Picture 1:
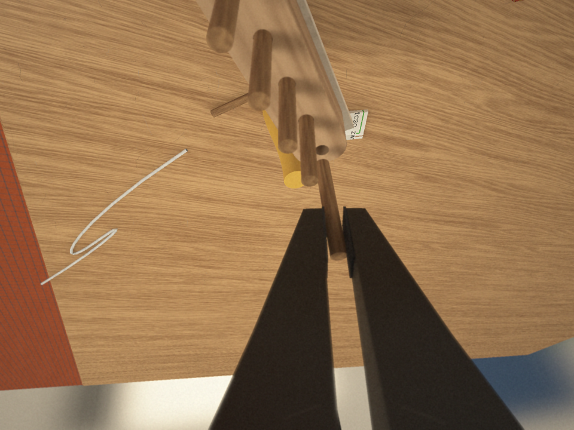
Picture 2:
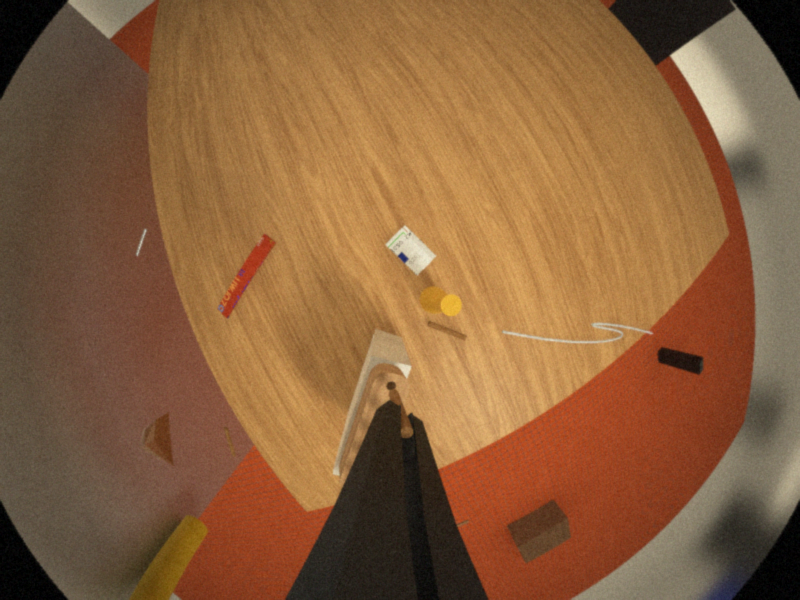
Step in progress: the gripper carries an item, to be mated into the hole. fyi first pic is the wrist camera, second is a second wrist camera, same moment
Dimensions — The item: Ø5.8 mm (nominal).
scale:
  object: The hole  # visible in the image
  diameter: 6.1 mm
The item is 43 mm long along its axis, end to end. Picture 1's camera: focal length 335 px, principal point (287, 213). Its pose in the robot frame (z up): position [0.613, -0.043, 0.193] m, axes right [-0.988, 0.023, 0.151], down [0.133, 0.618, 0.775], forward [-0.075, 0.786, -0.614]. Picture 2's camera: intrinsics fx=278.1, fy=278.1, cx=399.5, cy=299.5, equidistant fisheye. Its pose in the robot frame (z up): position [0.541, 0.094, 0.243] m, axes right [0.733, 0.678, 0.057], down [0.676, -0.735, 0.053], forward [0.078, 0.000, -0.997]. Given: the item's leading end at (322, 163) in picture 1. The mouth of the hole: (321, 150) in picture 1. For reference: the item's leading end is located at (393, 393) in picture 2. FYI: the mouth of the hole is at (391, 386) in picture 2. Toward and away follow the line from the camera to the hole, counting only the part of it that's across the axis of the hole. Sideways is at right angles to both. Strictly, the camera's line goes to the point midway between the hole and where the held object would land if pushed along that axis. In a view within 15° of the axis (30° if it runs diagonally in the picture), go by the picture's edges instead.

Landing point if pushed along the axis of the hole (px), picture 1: (320, 148)
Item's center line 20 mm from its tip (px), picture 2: (398, 409)
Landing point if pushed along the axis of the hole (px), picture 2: (390, 387)
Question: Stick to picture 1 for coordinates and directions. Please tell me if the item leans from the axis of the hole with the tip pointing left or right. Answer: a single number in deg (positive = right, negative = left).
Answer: -4
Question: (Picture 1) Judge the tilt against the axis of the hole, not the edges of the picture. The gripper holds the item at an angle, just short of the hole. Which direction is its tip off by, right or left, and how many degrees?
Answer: Left, 4 degrees
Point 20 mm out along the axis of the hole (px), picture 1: (325, 186)
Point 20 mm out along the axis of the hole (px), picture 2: (397, 400)
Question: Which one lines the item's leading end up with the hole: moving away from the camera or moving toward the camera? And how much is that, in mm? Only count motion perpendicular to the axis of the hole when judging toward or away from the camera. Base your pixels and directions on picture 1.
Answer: 1.0 mm away
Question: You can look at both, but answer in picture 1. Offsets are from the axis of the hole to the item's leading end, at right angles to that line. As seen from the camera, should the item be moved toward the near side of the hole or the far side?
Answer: far
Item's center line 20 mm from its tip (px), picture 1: (329, 202)
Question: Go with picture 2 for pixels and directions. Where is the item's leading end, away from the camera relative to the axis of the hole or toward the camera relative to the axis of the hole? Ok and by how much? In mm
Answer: 0.9 mm away
